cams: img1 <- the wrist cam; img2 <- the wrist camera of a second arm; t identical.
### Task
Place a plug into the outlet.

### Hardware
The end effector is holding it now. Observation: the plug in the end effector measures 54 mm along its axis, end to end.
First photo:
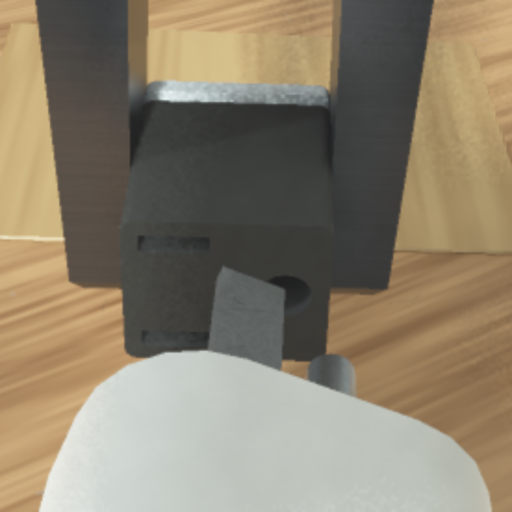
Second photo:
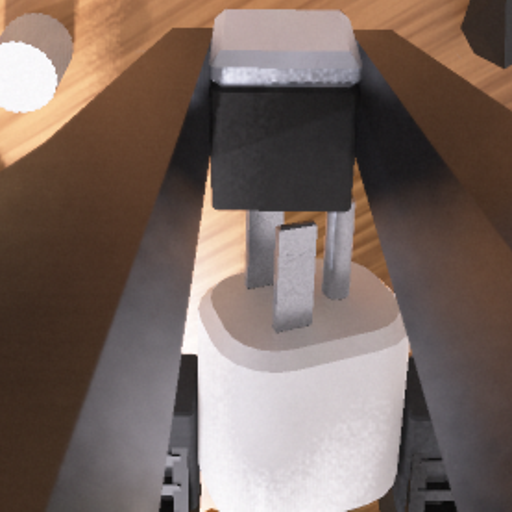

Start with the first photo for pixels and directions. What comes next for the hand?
Tilt the plug's tail end 9° away from the camera, pivoting on its leading end. Twist it 21° counterclockwise, as seen from its tail end. Move the plug 5 mm left and 1 mm toward the camera. Then slide it straight in.
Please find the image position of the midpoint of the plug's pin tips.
(274, 350)
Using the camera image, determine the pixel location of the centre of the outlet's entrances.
(226, 294)
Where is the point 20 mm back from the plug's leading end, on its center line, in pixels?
(266, 506)
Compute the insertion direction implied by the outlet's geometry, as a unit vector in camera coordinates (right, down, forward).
[-0.02, -0.49, 0.87]
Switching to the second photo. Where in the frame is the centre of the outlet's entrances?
(279, 175)
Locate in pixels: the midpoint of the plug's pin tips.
(309, 200)
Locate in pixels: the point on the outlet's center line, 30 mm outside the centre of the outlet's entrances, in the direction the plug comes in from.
(275, 318)
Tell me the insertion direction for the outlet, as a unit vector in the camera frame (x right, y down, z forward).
[0.00, -0.90, -0.44]
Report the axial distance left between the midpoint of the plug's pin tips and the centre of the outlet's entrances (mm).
6 mm
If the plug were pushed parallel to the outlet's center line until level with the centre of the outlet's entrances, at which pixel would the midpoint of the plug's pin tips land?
(311, 170)
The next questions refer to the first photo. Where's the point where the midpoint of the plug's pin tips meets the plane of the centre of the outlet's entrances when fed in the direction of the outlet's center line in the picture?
(275, 306)
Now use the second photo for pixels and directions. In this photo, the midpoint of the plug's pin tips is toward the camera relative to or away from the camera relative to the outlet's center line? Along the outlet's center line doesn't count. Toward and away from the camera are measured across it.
Away
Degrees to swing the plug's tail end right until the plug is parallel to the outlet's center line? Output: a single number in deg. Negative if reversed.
0
